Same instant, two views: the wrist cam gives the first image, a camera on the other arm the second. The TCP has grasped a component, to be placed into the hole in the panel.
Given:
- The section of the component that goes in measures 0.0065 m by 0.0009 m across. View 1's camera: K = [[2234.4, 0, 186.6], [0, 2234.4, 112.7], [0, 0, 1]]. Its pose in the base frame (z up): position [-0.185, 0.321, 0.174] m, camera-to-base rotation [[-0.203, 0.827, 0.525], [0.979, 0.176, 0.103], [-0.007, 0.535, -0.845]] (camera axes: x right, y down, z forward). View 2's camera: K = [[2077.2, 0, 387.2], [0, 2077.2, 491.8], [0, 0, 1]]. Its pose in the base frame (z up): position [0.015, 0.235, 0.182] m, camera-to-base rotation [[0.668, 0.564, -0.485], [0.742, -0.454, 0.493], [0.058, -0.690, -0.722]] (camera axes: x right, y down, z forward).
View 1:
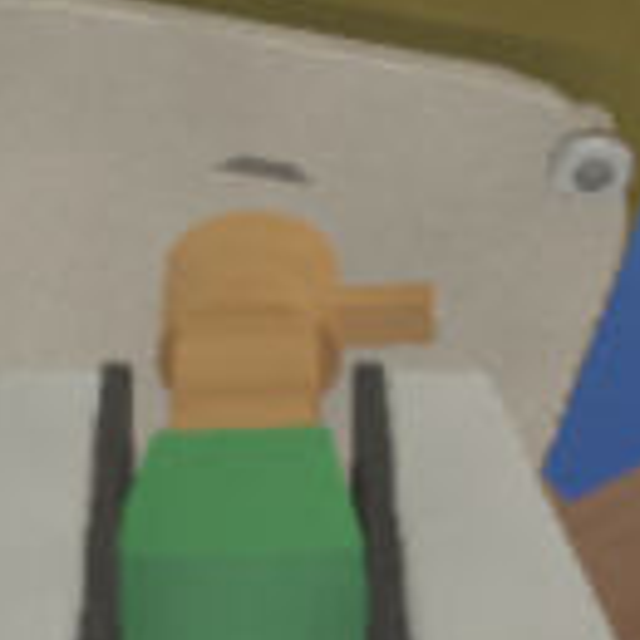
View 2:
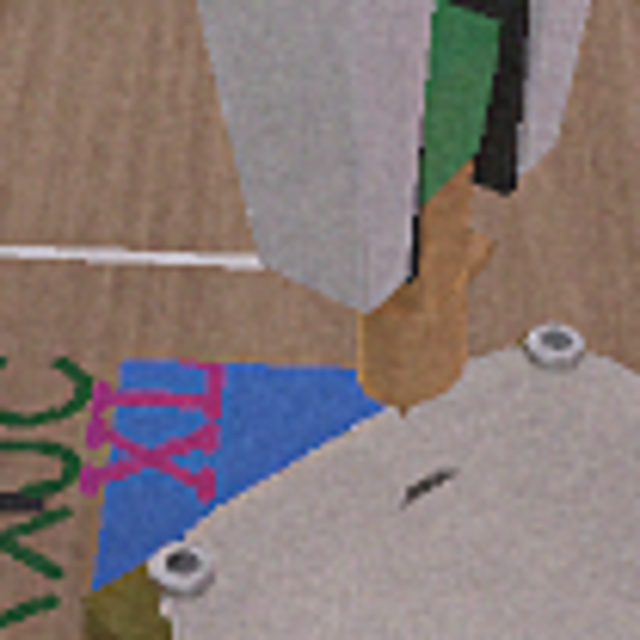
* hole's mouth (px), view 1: [266, 168]
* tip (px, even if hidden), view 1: [253, 234]
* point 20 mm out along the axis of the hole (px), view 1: [272, 322]
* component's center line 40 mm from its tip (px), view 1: [241, 592]
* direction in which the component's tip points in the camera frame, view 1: [0.04, -0.48, 0.87]
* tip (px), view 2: [412, 399]
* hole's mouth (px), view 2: [428, 483]
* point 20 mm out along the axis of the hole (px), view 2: [442, 343]
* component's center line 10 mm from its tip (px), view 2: [412, 325]
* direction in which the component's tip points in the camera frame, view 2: [0.01, 0.69, 0.72]
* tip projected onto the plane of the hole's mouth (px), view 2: [404, 481]
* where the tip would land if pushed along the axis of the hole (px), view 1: [250, 146]

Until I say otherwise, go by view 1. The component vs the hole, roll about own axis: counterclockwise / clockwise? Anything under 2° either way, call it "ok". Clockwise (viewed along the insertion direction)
counterclockwise

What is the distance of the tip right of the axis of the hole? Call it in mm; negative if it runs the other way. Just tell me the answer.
-1.2

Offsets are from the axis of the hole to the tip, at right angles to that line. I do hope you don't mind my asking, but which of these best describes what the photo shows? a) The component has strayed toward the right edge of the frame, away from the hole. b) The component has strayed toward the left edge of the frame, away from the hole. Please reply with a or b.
b

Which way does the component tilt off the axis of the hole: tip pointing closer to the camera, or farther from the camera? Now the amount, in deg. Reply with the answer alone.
farther, 3°

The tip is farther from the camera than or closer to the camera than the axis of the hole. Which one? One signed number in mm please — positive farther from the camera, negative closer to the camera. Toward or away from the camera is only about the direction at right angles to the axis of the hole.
-2.2

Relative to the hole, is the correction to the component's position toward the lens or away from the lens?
Away from the lens
